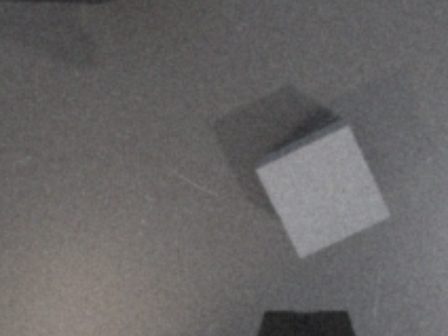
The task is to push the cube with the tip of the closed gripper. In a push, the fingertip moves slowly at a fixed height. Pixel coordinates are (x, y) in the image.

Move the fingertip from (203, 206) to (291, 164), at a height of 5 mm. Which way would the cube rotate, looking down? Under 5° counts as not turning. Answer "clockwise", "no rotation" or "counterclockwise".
clockwise
